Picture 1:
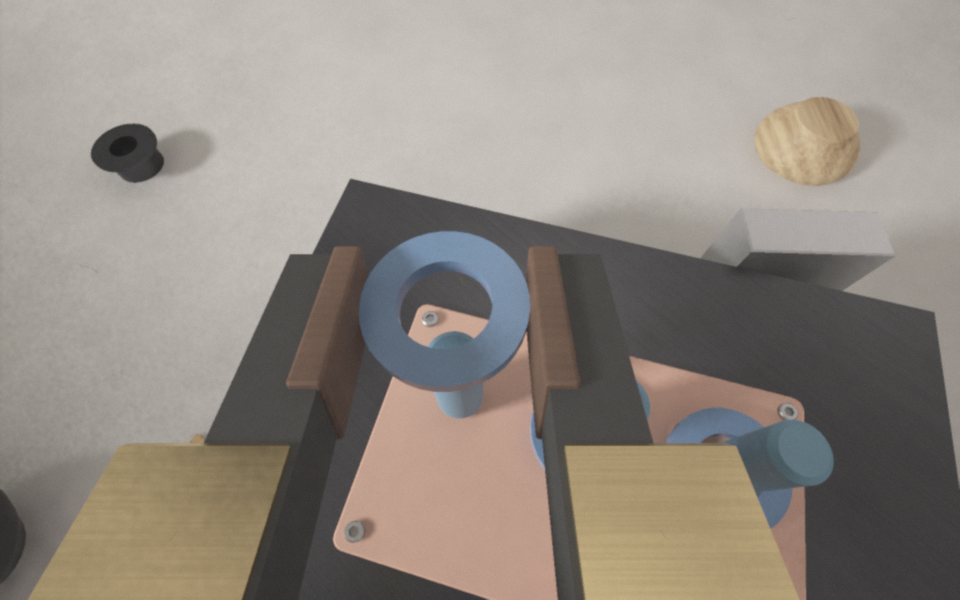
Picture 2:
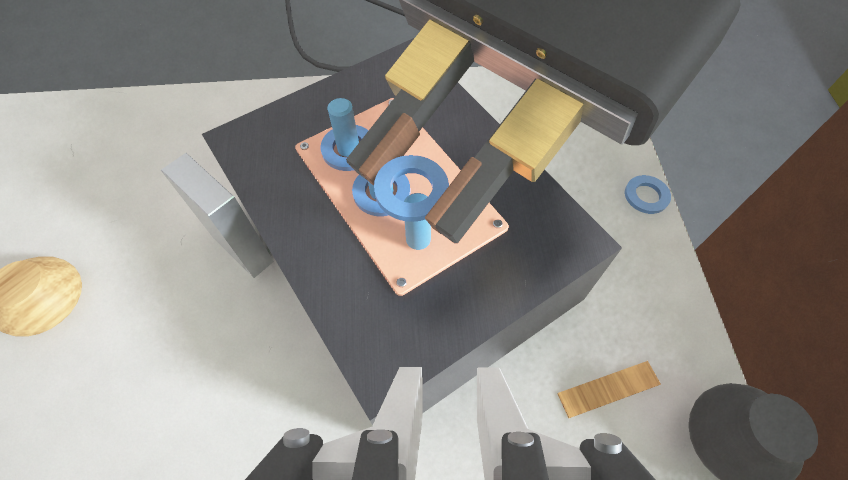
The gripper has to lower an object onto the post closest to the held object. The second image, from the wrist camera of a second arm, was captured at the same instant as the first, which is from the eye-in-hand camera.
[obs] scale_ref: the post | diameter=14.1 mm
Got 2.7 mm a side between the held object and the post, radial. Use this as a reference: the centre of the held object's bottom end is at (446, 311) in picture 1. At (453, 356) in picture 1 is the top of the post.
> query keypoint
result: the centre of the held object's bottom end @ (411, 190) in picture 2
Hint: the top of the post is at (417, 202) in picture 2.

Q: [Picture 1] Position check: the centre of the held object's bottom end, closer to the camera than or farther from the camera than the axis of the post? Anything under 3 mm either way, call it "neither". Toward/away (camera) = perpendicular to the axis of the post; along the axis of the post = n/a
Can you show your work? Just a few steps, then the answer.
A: Picture 1: bottom at (446, 311), post at (453, 356)
Picture 2: bottom at (411, 190), post at (417, 202)
Let g be the gap along the axis, d the offset away from picture 1's camera, and s the offset to the right in picture 1
s ≈ 0.2 mm
In picture 1 it looks 9.4 mm out along the axis: 0.33 g + 0.94 d = 9.4
In picture 2 it looks 5.8 mm out along the axis: 0.55 g - 0.71 d + 0.43 s = 5.8
Solving: g = 16.0 mm, d = 4.4 mm
Answer: farther
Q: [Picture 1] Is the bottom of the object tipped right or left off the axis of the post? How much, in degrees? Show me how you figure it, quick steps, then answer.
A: Bottom at (446, 311)
10 mm back along its center line: (441, 290)
If it were straight, that would be at (442, 290)
The difference has a component of 1.4 px left
At about 5.25 px/mm, that's 1.4 / 5.25 = 0.3 mm
Its upper end leans asin(0.3 / 10) = 2° that way, so its bottom points right
Answer: 2° right
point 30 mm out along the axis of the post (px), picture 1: (443, 301)
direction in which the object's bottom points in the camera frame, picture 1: [0.03, 0.43, 0.90]
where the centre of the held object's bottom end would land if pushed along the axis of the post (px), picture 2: (412, 208)
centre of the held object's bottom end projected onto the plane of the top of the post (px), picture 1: (450, 339)
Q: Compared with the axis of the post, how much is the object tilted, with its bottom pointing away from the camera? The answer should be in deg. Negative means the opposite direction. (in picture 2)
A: 1
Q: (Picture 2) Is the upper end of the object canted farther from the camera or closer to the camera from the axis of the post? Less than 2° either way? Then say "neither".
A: neither
